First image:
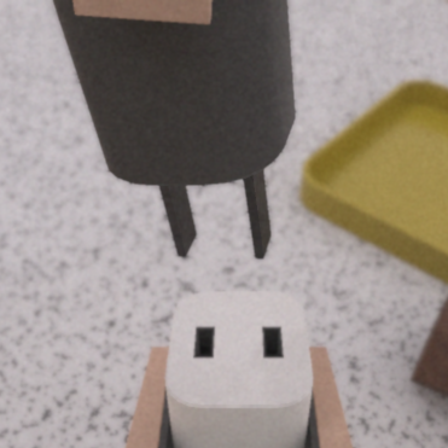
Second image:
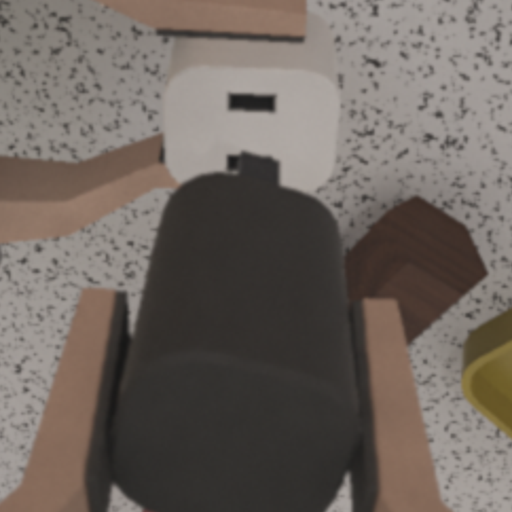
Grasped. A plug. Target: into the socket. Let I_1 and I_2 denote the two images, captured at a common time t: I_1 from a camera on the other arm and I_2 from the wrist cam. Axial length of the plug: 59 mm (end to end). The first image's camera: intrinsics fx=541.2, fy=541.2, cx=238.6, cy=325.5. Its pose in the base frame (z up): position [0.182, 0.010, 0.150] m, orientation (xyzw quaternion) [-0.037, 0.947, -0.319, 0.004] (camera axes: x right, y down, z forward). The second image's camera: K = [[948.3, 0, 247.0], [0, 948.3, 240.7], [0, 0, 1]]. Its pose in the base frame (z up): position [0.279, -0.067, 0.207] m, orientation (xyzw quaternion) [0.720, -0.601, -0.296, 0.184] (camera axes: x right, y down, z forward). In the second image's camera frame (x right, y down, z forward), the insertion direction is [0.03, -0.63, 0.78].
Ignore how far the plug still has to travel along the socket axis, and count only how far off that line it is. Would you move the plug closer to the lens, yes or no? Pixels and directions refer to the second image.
No
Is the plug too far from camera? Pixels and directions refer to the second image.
No
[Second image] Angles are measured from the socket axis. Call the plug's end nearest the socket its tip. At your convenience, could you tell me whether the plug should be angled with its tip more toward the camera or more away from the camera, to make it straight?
Toward
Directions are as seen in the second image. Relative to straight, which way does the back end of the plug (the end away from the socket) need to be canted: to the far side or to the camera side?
Far side
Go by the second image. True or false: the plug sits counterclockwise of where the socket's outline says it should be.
False.
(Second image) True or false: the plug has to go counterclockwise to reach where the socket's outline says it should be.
True.
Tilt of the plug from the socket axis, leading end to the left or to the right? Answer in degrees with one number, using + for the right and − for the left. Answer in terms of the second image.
+1
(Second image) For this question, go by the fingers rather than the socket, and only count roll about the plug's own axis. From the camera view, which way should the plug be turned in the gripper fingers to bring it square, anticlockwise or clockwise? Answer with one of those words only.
anticlockwise
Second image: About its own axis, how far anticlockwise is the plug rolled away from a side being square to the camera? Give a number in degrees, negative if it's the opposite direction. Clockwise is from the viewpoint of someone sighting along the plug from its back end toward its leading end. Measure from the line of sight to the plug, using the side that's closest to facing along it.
-13
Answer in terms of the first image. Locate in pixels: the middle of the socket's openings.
(238, 341)
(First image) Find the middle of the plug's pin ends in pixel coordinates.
(225, 248)
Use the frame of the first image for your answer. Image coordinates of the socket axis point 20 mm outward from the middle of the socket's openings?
(238, 252)
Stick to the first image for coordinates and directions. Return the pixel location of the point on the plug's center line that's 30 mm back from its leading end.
(186, 48)
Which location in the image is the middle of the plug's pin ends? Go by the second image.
(248, 192)
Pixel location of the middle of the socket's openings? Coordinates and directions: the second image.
(250, 133)
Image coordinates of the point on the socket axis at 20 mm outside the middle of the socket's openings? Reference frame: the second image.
(247, 200)
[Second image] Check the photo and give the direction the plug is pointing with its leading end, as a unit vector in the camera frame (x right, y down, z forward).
[0.03, -0.51, 0.86]
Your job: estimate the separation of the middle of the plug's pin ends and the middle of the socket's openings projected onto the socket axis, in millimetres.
21 mm
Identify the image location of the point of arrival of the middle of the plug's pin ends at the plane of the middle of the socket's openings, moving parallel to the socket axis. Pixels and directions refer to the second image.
(251, 123)
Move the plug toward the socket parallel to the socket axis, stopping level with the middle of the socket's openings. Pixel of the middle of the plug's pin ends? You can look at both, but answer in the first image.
(227, 341)
